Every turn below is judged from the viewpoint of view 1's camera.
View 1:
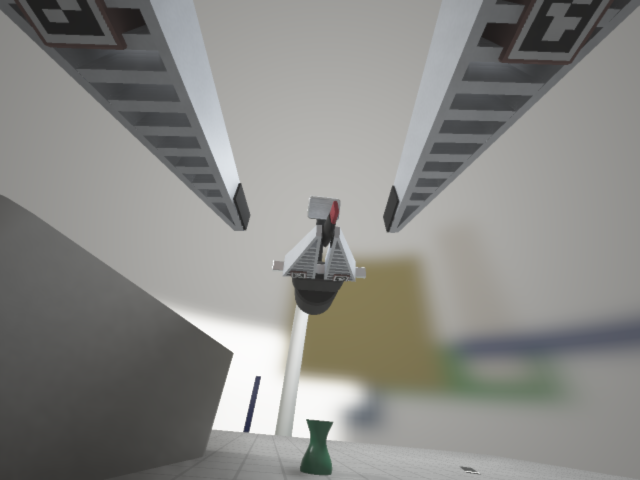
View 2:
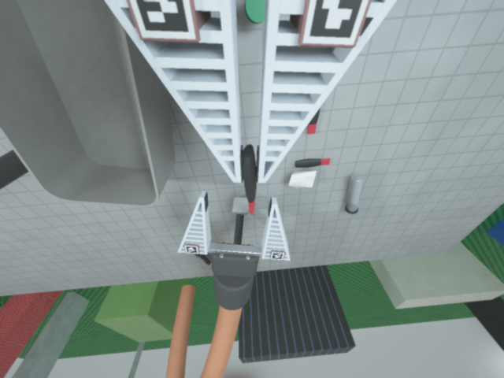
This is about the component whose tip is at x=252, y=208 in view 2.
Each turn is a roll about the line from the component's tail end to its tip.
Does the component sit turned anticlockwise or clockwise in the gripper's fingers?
Anticlockwise
